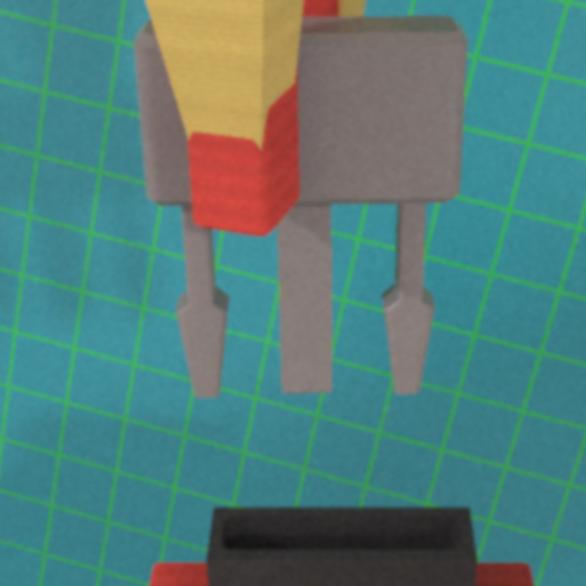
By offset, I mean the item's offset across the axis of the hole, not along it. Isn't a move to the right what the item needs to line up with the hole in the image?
Yes

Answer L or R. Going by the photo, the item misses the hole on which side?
L

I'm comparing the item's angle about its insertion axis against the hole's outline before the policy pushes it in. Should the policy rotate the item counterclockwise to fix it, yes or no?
No.

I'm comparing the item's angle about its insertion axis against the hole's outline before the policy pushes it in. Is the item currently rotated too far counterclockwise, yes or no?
Yes.

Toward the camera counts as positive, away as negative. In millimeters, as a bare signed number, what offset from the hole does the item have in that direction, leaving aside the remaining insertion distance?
1

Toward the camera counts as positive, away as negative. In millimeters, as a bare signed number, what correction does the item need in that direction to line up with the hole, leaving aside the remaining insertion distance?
-1

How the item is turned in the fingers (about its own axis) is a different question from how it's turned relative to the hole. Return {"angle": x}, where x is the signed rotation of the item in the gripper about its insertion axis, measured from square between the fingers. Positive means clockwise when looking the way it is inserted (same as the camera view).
{"angle": -20}

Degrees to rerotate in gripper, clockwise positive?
+20°

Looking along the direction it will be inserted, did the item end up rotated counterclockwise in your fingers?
Yes
